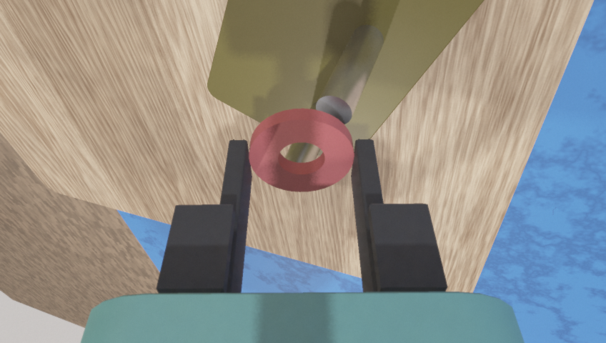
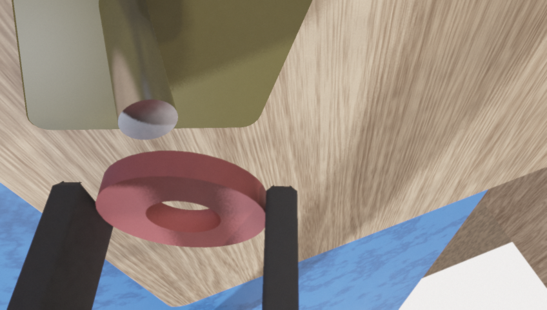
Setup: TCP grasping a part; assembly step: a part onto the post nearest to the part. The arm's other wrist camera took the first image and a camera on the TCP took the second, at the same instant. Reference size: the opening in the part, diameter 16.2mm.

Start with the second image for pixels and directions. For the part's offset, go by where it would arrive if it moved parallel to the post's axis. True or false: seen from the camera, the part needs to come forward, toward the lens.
True

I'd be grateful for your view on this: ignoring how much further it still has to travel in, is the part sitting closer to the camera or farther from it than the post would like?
farther

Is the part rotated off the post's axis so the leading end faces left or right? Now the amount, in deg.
right, 20.4°

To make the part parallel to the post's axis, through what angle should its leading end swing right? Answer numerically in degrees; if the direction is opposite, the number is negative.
-20.4

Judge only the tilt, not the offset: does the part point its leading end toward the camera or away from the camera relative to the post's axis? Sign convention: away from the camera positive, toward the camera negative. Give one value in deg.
-3.6
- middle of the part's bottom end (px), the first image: (301, 147)
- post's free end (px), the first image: (333, 111)
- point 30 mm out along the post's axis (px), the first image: (307, 166)
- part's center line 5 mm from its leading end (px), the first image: (301, 157)
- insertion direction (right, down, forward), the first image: [0.35, -0.72, 0.60]
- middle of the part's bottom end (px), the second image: (187, 194)
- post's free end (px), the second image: (148, 120)
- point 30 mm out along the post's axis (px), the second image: (171, 223)
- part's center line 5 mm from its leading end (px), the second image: (184, 214)
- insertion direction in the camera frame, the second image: [-0.33, -0.77, 0.54]
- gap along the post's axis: 23 mm
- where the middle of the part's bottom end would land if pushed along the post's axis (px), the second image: (168, 119)
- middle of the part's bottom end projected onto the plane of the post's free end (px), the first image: (322, 105)

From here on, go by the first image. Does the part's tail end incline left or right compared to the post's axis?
right

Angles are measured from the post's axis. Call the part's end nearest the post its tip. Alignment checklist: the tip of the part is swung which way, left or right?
left
